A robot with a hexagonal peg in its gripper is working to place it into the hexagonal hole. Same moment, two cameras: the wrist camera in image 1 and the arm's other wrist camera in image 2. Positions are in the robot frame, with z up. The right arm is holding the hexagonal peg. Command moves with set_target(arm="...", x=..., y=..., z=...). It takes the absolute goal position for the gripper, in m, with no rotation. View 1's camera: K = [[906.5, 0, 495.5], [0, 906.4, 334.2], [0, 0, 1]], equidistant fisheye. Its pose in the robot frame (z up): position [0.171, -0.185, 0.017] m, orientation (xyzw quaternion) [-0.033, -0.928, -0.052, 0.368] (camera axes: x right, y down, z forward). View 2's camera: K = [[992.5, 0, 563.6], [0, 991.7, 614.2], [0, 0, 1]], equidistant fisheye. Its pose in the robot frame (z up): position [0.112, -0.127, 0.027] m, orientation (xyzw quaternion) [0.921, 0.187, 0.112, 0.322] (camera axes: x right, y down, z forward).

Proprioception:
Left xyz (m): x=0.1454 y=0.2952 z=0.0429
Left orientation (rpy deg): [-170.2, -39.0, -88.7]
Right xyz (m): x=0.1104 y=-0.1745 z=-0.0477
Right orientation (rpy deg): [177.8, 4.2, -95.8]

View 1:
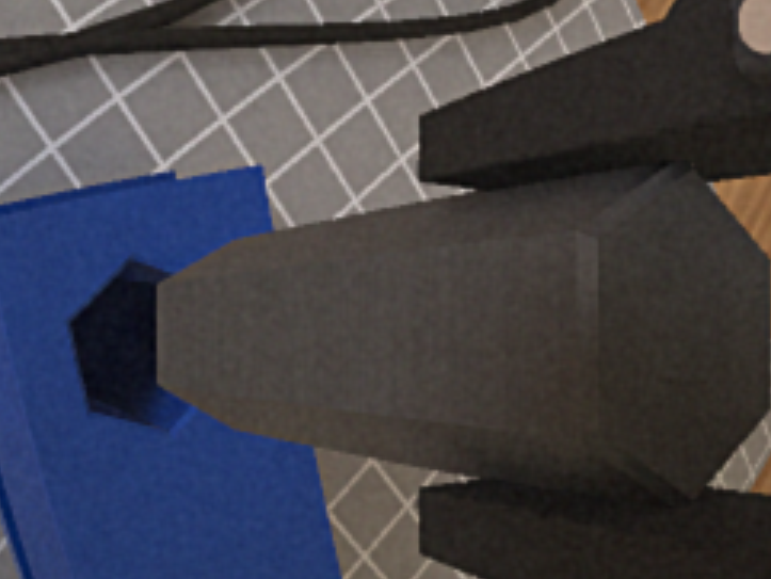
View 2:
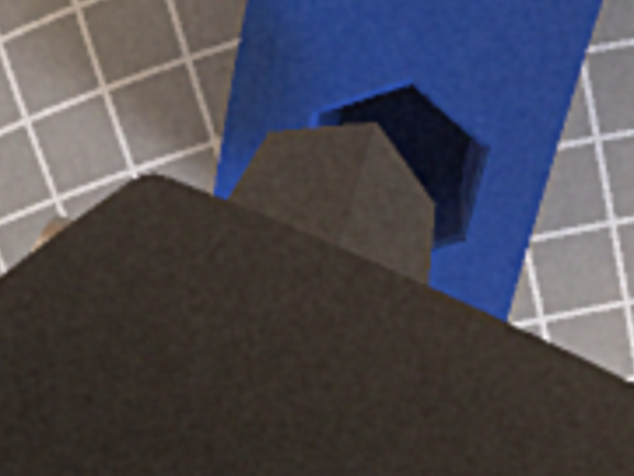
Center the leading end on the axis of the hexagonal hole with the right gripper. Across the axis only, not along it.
set_target(arm="right", x=0.1167, y=-0.1717, z=-0.0477)
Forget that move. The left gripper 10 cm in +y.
set_target(arm="left", x=0.1454, y=0.3952, z=0.0429)
